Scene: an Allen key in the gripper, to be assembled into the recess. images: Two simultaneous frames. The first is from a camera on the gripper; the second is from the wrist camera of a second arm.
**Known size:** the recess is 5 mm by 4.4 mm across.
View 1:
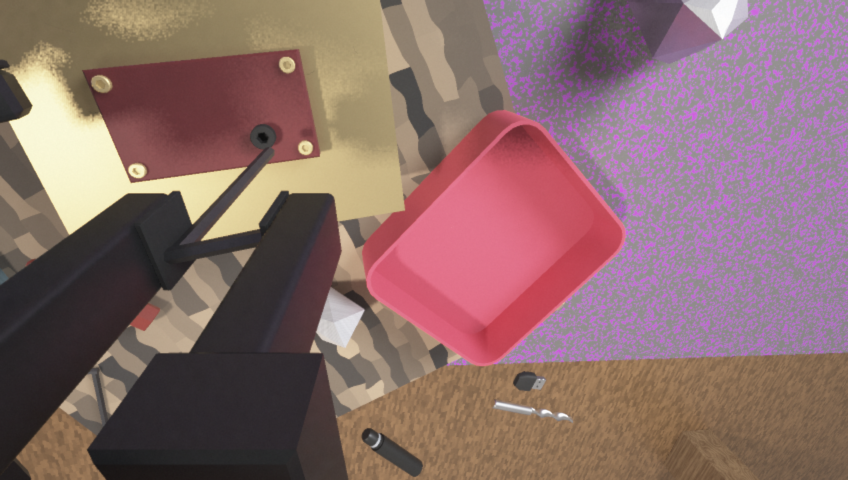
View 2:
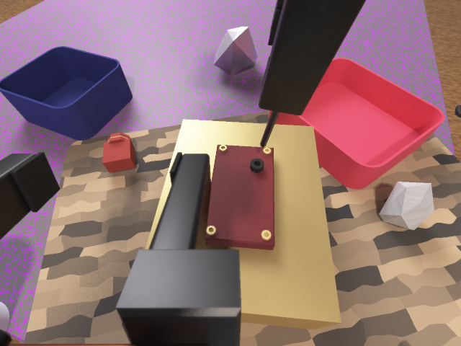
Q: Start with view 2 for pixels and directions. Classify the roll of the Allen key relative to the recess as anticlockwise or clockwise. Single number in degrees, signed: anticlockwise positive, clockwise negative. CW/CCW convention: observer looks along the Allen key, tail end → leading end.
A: 9

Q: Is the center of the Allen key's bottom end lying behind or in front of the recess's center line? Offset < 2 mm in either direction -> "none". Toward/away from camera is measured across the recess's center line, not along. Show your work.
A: View 2: leading end at [262, 144], recess at [257, 163]
View 1: leading end at [269, 151], recess at [262, 138]
Let g be the gap along the axis, d the offset away from view 2's camera, and s the offset to the right in view 2
s ≈ 2.2 mm
In view 2 it looks 13.1 mm out along the axis: 0.62 g + 0.78 d - 0.01 s = 13.1
In view 1 it looks 2.9 mm out along the axis: 0.25 g - 0.6 d + 0.76 s = 2.9
Solving: g = 15.6 mm, d = 4.4 mm
=> Behind

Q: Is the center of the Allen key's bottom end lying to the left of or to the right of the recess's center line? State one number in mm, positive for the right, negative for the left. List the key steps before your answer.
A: Leading end at [262, 144], recess at [257, 163]
Gap along the axis ≈ 15.5 mm
Pushed straight in, it lands at [260, 158]
Its miss has a component of 3.0 px to the right
Scale that way ≈ 1.35 px/mm
Offset = 3.0 / 1.35 = 2.2 mm
=> 2.2

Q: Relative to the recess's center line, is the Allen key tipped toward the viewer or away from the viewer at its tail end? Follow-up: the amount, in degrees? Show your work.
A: If it were straight, the Allen key would be seen about 43° from end-on
It's seen about 31° from end-on
Its tail end leans 43 - 31 = 12° toward the viewer, so its leading end points away from the viewer
=> 12° toward
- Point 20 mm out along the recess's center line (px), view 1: [255, 149]
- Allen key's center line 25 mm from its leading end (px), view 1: [246, 177]
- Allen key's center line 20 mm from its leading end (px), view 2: [268, 129]
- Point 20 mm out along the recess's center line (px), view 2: [259, 144]
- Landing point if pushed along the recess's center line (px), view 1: [274, 142]
